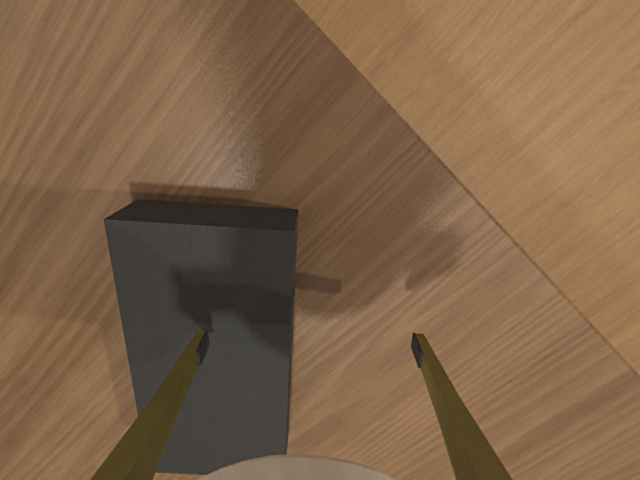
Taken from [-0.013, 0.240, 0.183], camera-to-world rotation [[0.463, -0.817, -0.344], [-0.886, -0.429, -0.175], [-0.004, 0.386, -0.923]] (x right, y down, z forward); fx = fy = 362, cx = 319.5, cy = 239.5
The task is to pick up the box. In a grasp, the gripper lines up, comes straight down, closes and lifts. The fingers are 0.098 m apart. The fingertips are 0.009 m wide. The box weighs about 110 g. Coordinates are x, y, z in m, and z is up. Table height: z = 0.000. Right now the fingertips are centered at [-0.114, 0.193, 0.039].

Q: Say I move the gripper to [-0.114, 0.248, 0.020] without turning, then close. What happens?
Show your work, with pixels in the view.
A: Open fingertips: [117, 271] and [310, 273]
Their height above the table: 0.020 m
Way in: clear.
The fingers overlap it by 0.012 m from their tips.
Width at the pads: 0.084 m
Once gripped, the pads press on it head-on.
Weight: about 110 g
Center of mass: [217, 351], 0.054 m horizontally from the middle of where it's gripped
The pads can hold that.
Answer: It's held firmly, and lifts cleanly.
